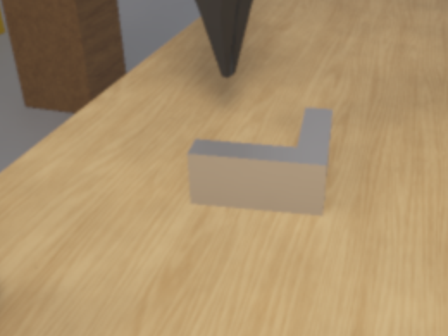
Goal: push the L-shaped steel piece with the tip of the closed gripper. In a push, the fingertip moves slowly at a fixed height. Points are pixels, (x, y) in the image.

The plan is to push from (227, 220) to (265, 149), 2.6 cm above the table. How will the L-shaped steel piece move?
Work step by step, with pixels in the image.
In the image, it goes mostly up.
The center of mass is at (283, 165). Projected to the push's height, it's at (283, 151).
The push's line passes left of the center of mass.
Pushing up, left of the center of mass, turns it clockwise.
Answer: It slides, and turns clockwise by about 20° (seen from above).
